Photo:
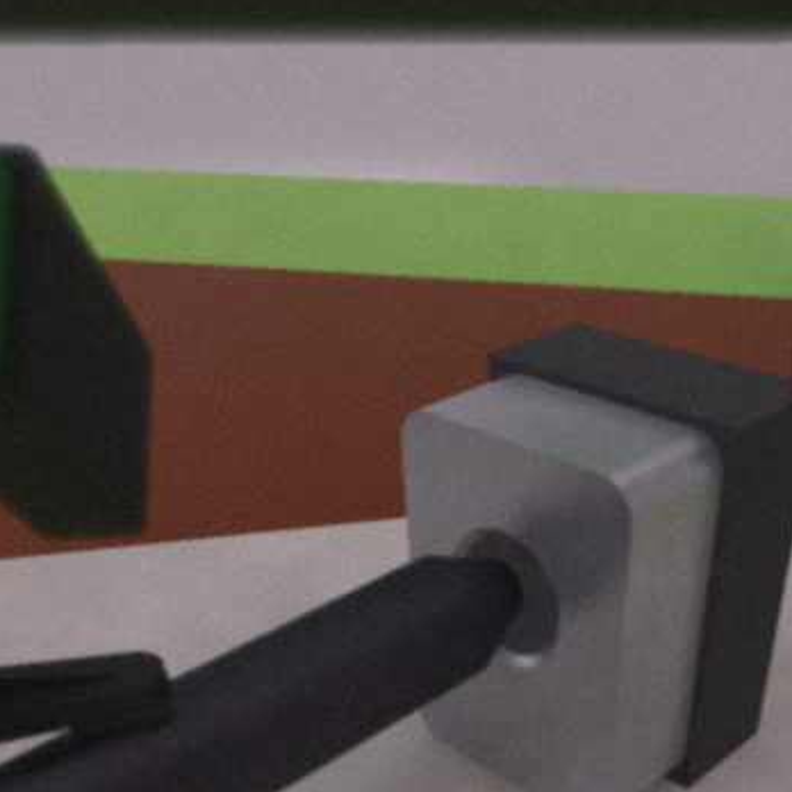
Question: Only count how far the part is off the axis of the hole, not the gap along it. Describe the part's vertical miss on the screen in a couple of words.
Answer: Too far up
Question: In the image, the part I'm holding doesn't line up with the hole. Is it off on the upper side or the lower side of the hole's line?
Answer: upper
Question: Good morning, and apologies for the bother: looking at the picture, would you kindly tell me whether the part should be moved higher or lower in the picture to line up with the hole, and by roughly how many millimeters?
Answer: Lower, by 3 mm
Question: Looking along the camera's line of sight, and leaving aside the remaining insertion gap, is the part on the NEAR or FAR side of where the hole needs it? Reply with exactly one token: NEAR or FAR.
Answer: NEAR
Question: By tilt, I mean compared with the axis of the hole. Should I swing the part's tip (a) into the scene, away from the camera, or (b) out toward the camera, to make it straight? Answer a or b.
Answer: a
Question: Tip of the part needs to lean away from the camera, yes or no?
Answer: Yes
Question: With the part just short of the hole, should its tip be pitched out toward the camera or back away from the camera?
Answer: Back away from the camera
